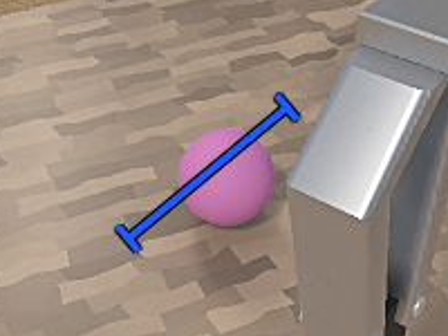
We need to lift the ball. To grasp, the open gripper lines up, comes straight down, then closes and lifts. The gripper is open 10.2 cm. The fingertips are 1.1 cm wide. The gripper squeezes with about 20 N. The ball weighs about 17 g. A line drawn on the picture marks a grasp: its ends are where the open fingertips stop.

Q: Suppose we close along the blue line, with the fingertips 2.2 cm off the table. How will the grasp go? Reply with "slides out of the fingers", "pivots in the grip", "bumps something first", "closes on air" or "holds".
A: holds
